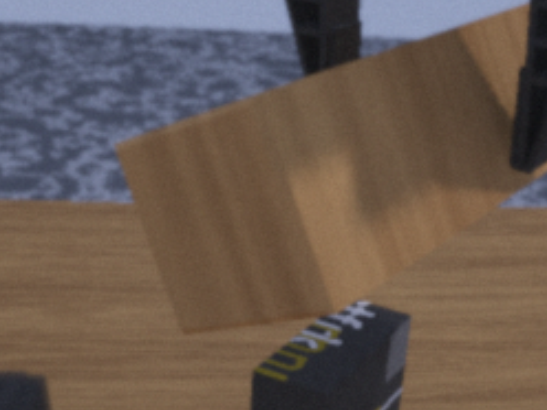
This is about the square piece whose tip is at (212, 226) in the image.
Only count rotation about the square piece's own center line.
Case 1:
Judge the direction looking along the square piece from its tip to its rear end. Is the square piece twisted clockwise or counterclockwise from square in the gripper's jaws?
Counterclockwise
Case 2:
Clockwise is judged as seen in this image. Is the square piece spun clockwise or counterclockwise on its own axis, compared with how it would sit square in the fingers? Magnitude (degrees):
Counterclockwise, 26 degrees
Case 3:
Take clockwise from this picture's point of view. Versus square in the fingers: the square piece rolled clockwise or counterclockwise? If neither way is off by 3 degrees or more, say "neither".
Counterclockwise
